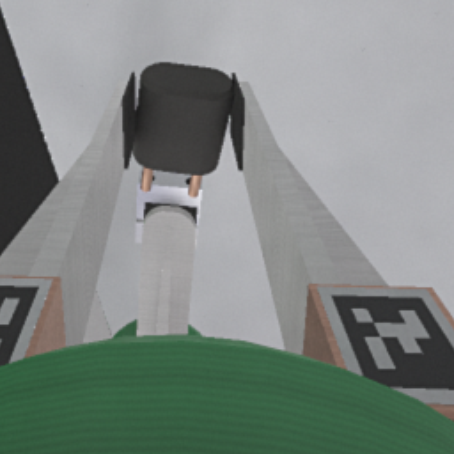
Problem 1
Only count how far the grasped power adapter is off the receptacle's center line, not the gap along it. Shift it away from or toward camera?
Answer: Away

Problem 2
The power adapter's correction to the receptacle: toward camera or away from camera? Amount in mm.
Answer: Away from camera, 16 mm.

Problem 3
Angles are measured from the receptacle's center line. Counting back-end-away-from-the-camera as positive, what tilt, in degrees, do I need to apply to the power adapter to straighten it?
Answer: 8 degrees

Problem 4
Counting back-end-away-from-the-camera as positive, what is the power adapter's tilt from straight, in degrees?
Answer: -8 degrees

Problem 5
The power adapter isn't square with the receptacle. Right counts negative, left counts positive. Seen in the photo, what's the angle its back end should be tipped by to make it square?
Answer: 4°

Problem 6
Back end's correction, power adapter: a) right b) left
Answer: b
